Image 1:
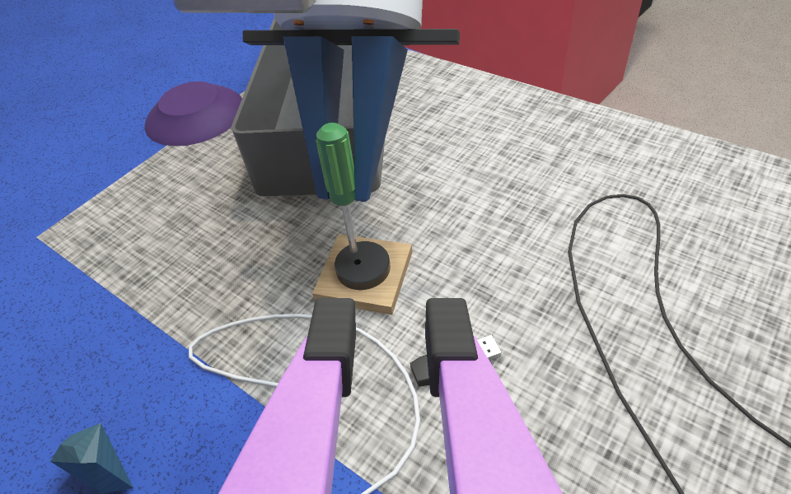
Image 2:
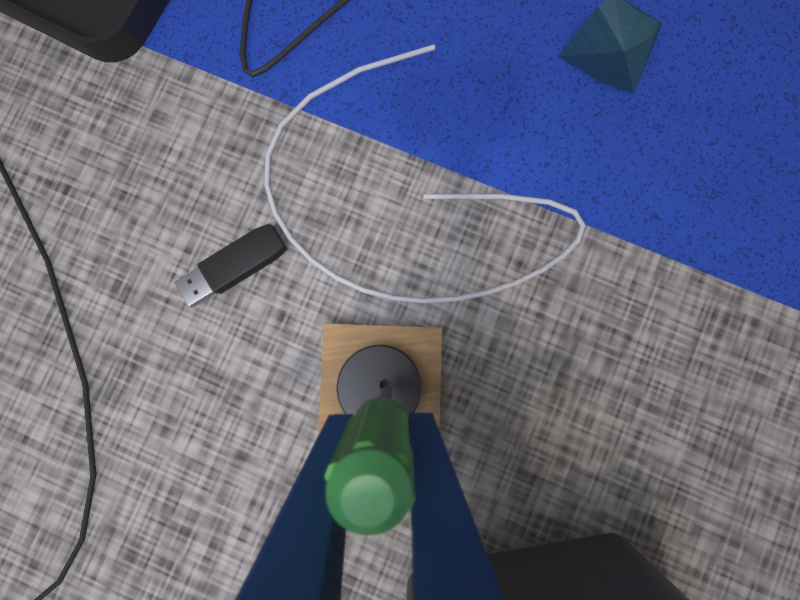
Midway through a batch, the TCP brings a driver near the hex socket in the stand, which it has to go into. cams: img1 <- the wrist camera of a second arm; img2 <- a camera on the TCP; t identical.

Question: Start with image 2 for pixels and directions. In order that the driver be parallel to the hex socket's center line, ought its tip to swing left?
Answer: no
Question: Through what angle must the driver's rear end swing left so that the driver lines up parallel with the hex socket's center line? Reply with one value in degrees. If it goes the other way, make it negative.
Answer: 2
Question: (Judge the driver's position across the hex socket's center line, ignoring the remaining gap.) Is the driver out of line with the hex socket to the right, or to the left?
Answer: right
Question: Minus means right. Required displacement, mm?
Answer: 1 mm
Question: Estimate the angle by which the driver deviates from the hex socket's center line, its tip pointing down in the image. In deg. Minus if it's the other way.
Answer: -6
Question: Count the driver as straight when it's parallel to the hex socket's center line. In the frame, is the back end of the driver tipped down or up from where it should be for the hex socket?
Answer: down
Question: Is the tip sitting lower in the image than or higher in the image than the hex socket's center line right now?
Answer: lower
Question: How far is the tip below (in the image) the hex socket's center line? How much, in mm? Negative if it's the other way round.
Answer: 1
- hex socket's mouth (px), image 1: (357, 262)
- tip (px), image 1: (354, 251)
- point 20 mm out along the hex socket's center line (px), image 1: (352, 239)
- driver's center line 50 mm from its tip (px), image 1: (340, 180)
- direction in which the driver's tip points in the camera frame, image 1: [0.10, 0.73, 0.68]
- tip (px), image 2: (387, 391)
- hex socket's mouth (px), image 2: (385, 384)
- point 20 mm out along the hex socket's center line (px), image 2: (380, 391)
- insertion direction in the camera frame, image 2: [0.02, 0.08, 1.00]
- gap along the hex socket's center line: 8 mm
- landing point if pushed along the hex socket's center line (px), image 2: (388, 388)
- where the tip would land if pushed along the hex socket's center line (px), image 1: (356, 259)
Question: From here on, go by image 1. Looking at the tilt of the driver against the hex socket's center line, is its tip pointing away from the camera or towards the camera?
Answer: towards
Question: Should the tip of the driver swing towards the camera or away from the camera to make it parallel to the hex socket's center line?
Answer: away
